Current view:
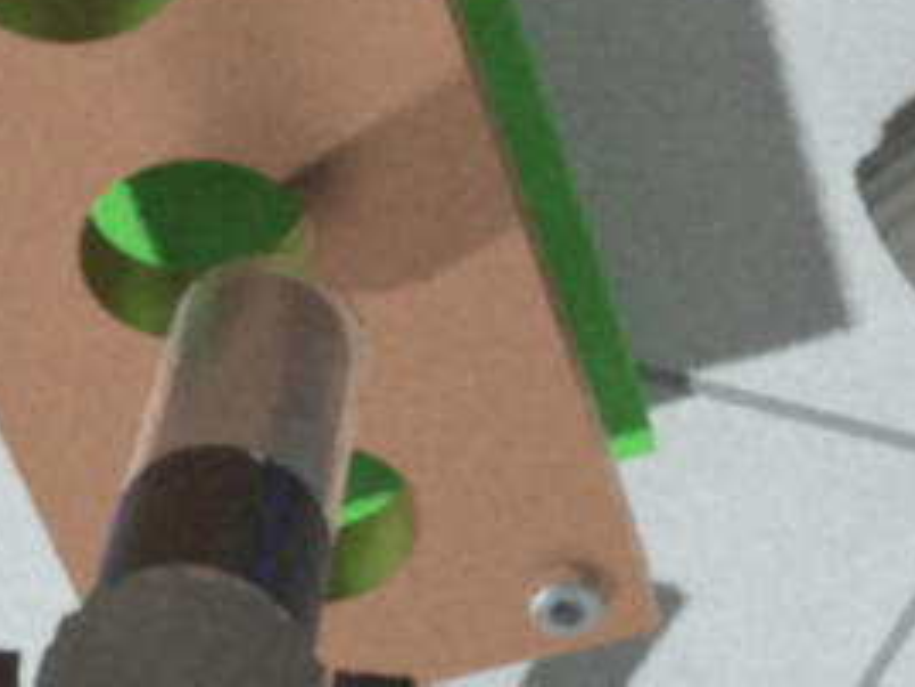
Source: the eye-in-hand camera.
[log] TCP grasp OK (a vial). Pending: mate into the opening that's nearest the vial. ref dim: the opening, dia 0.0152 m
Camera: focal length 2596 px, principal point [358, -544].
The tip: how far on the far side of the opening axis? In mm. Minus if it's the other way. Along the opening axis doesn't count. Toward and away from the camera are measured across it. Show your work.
Tip at [272, 331], opening at [196, 252]
Gap along the axis ≈ 6.4 mm
Pushed straight in, it lands at [271, 259]
Its miss has a component of 8.2 px away from the camera
Scale that way ≈ 12.13 px/mm
Offset = 8.2 / 12.13 = 0.7 mm
So: 0.7
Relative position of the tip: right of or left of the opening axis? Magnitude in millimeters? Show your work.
Tip at [272, 331], opening at [196, 252]
Gap along the axis ≈ 6.4 mm
Pushed straight in, it lands at [271, 259]
Its miss has a component of 74.6 px right
Scale that way ≈ 15.63 px/mm
Offset = 74.6 / 15.63 = 4.8 mm
So: Right, 4.8 mm
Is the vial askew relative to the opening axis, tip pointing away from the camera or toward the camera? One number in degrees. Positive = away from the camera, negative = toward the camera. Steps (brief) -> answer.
If it were straight, the vial would be seen about 44° from end-on
It's seen about 35° from end-on
Its tail end leans 44 - 35 = 9° toward the camera, so its tip points away from the camera
So: 9
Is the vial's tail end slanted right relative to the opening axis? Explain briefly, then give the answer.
Tip at [272, 331]
20 mm back along its center line: [220, 549]
If it were straight, that would be at [277, 597]
The difference has a component of 57.2 px left
At about 18.28 px/mm, that's 57.2 / 18.28 = 3.1 mm
Its tail end leans asin(3.1 / 20) = 9° that way, so its tip points right
So: No
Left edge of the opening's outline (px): [77, 254]
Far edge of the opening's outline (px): [197, 342]
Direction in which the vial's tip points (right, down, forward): [0.11, -0.27, 0.96]
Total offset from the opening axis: 4.8 mm
